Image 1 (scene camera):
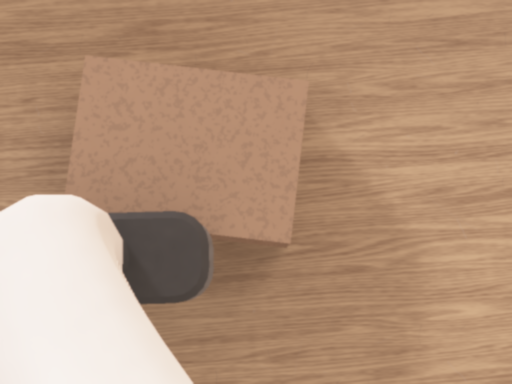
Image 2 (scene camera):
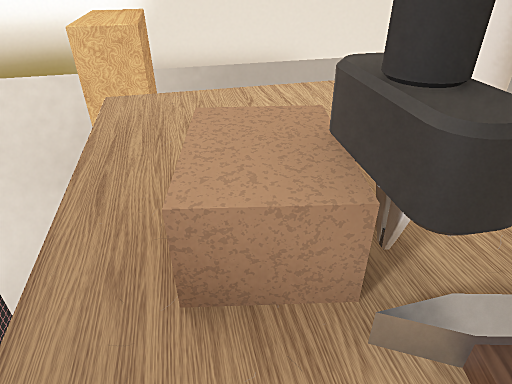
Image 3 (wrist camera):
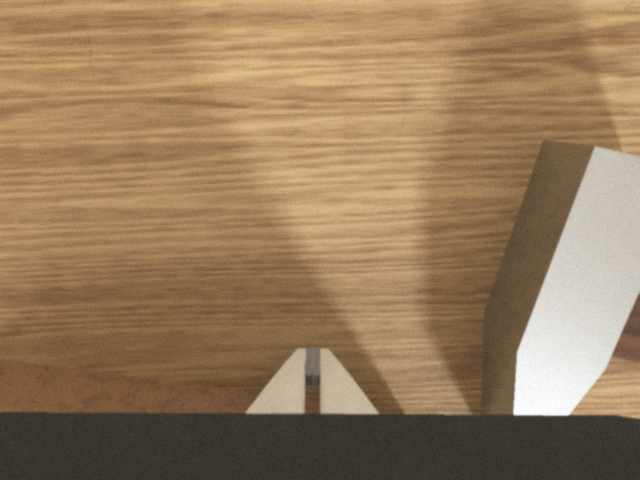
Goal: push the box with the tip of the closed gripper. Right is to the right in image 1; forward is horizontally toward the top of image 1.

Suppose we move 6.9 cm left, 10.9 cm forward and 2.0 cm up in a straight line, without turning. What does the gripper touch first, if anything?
The box
